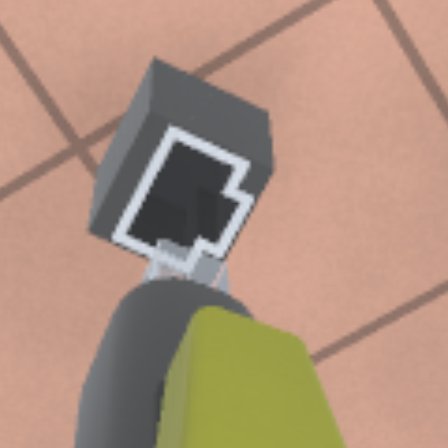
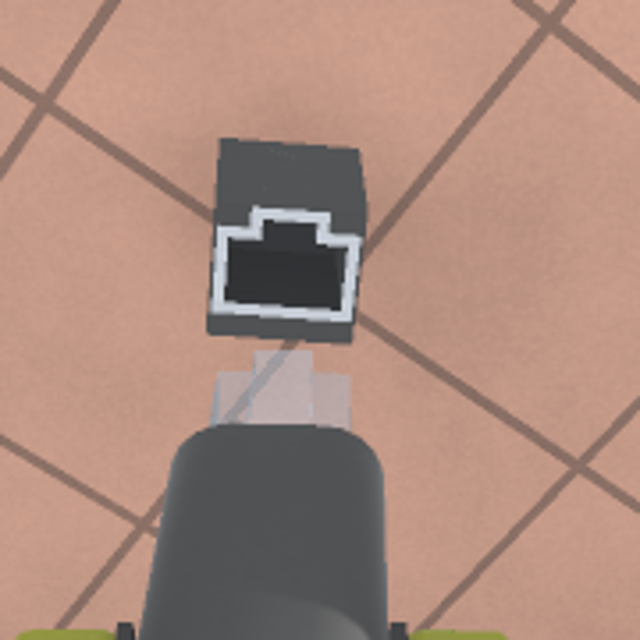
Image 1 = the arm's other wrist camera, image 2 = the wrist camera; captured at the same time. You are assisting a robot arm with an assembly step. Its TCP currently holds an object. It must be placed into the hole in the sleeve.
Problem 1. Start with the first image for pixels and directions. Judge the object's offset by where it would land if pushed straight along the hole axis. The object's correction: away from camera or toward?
Away from the camera.

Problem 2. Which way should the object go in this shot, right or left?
It should go right.

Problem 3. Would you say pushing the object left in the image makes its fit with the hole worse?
Yes

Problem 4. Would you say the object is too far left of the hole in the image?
Yes

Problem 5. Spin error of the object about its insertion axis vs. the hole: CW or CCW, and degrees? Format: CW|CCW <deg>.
CCW 5

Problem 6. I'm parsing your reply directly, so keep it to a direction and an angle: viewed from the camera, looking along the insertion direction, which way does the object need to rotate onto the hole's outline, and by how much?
clockwise 5°

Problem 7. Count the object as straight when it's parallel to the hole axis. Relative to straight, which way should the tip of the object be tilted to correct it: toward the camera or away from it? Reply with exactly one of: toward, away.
toward

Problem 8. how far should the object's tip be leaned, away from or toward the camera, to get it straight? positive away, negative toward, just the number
-3°
